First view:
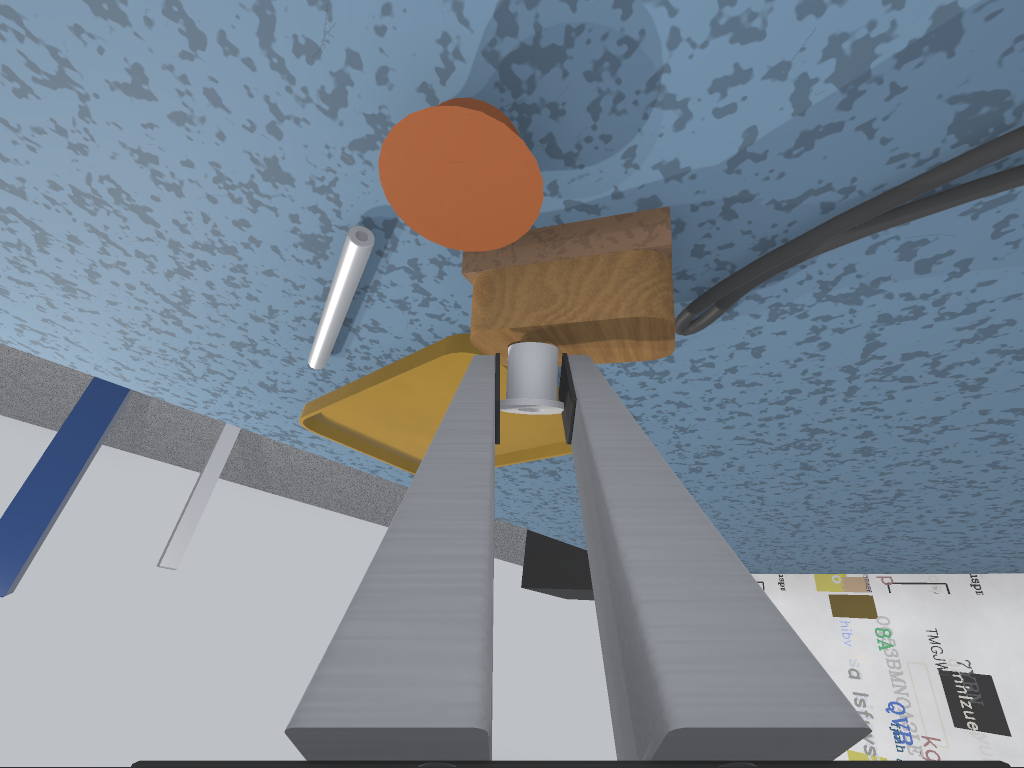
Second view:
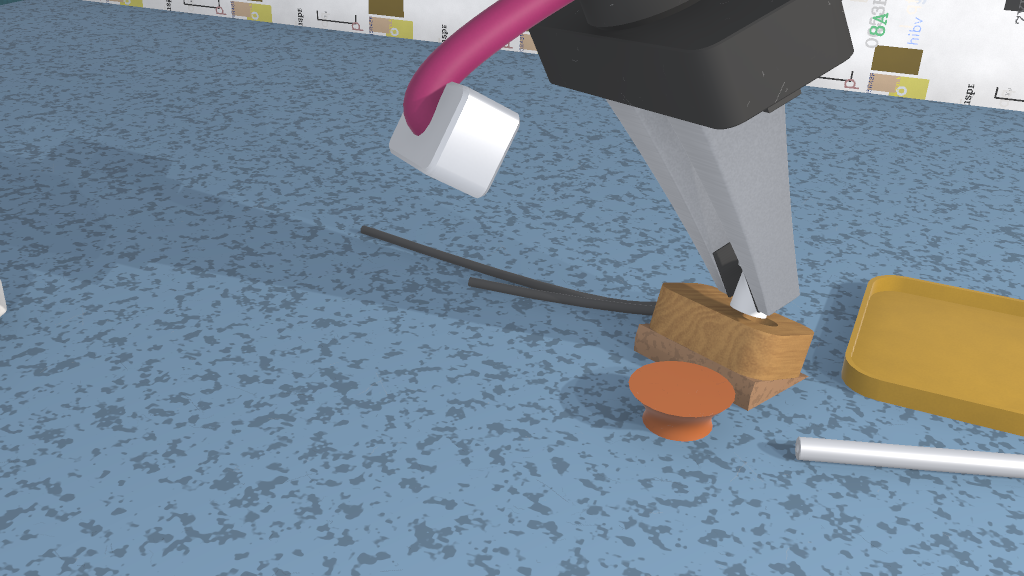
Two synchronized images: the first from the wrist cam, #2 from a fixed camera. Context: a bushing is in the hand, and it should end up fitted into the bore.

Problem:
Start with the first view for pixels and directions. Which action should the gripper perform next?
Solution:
Swing the bushing's rear end 2° closer to the camera, pivoting on its leading end. Move the bushing 0.77 cm farther from the camera. Then push it straight in.
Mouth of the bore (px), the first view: (531, 347)
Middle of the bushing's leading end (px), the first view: (533, 349)
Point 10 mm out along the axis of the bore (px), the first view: (531, 375)
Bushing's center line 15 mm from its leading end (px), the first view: (531, 393)
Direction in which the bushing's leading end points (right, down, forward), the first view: [0.05, -0.98, 0.19]
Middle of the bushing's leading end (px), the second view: (747, 311)
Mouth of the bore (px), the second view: (759, 319)
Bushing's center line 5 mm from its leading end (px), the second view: (751, 300)
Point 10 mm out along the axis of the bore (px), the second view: (766, 298)
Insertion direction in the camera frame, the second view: [-0.26, 0.94, 0.24]
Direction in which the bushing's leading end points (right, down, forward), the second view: [-0.30, 0.93, 0.23]
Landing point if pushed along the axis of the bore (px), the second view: (745, 317)
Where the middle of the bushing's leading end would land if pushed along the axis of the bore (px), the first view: (533, 340)
